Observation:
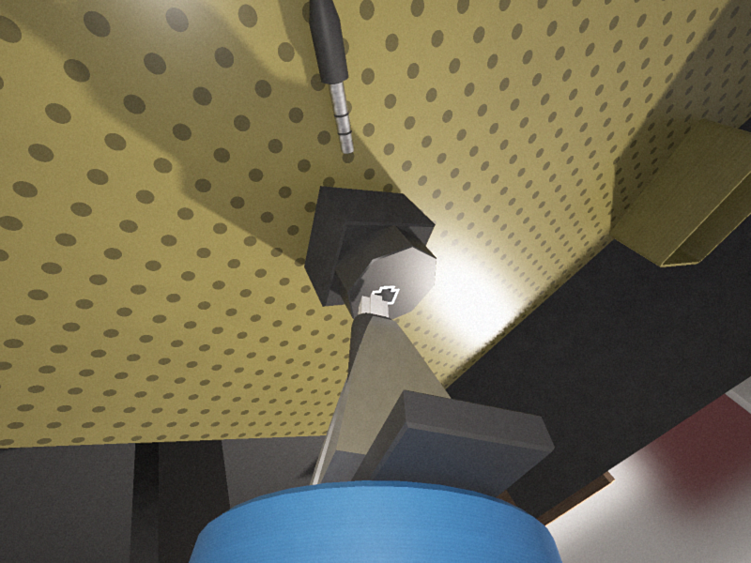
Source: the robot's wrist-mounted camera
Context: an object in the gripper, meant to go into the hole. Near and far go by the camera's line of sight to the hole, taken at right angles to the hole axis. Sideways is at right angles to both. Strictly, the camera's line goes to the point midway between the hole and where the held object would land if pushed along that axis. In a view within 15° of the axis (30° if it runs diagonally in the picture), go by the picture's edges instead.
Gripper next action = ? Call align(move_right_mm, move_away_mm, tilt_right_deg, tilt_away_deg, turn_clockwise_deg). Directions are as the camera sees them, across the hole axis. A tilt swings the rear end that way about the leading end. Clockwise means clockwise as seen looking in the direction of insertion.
align(5.7, 5.1, 18, 20, -1)
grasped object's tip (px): (373, 304)
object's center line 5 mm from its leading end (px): (373, 311)
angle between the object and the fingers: 2 deg
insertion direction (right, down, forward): [-0.42, -0.63, 0.65]
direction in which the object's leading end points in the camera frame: [-0.01, -0.55, 0.83]
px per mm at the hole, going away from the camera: 1.3
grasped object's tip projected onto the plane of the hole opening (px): (369, 298)
